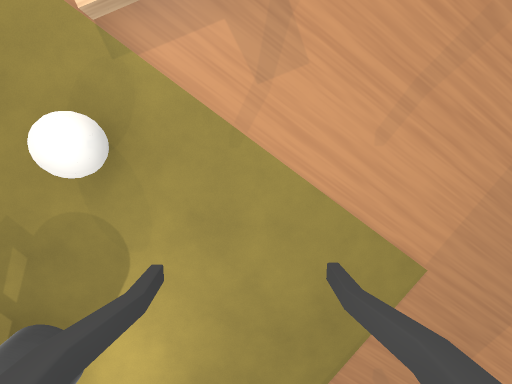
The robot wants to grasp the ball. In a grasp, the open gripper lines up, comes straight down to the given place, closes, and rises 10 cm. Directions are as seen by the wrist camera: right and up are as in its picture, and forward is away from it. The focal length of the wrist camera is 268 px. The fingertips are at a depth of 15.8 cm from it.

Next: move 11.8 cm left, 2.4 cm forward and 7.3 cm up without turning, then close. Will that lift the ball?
Yes.

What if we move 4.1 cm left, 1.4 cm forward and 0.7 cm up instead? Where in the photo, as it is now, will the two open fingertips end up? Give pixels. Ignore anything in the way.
(106, 254) and (257, 253)

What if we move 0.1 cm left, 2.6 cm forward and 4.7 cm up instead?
(175, 192) and (315, 192)
